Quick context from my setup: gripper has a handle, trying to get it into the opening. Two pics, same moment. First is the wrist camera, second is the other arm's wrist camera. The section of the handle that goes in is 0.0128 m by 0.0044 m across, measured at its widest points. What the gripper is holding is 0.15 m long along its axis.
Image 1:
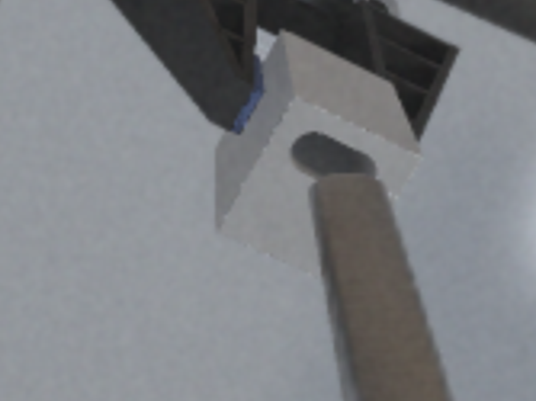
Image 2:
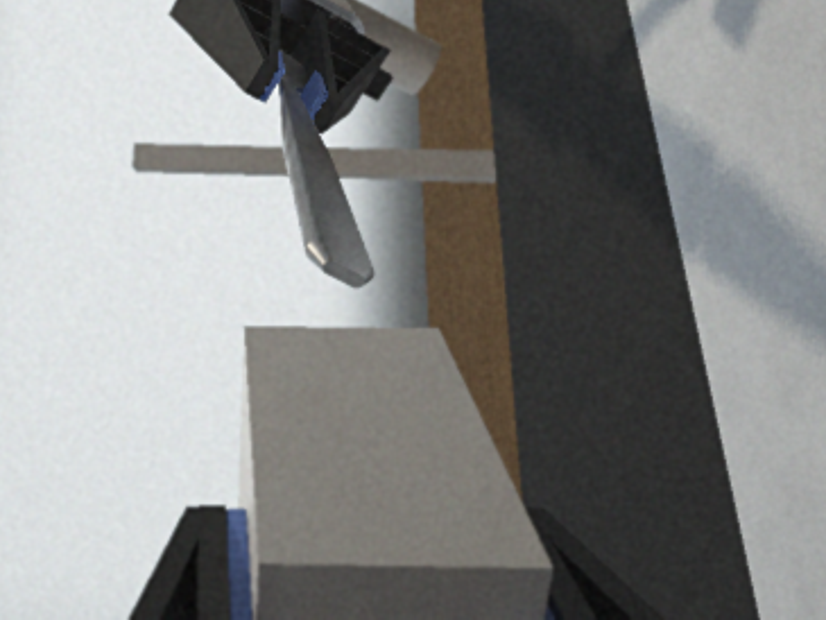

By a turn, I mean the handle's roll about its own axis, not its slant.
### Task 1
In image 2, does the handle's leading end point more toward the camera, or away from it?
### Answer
toward
